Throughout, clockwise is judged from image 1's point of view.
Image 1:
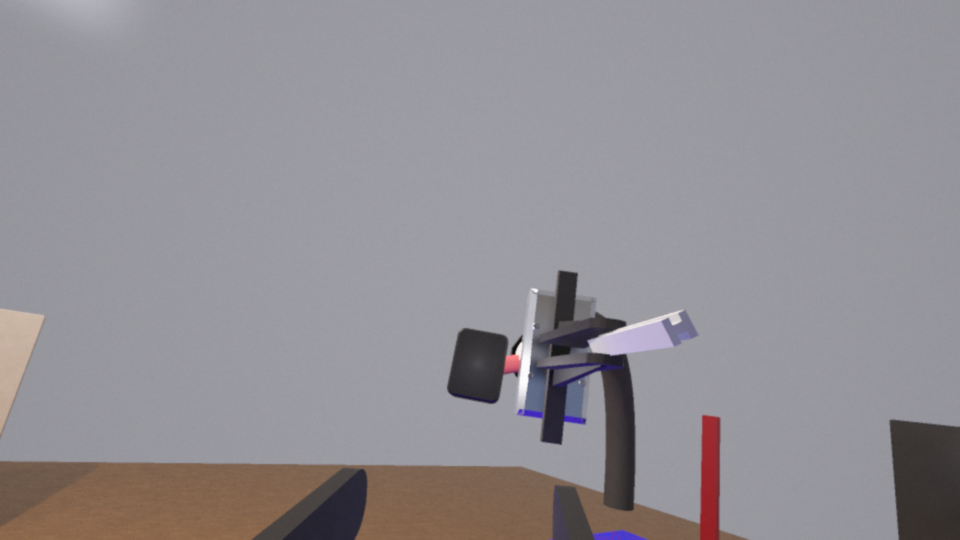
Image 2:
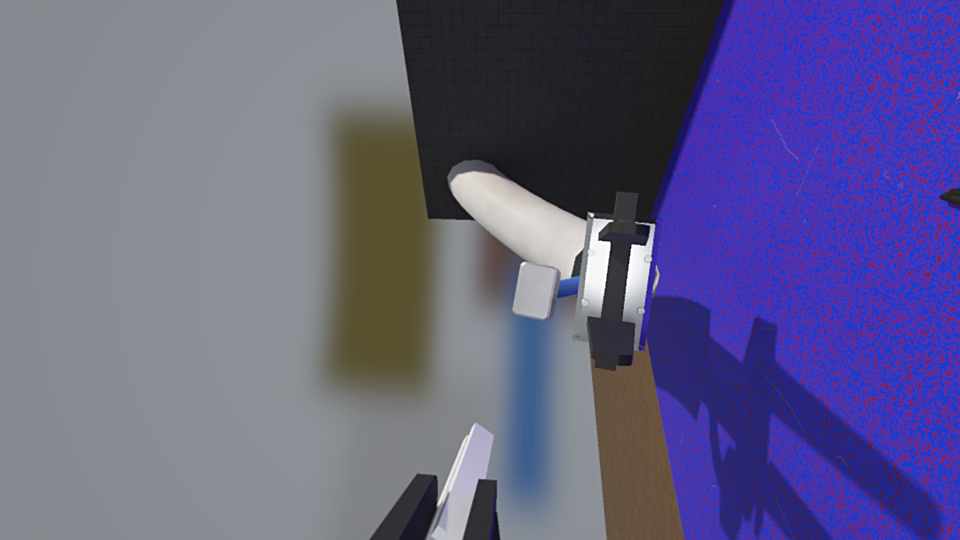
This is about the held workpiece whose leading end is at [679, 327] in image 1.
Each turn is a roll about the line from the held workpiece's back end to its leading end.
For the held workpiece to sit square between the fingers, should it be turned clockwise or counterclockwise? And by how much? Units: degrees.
Clockwise, 31°
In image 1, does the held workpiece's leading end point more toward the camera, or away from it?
Toward
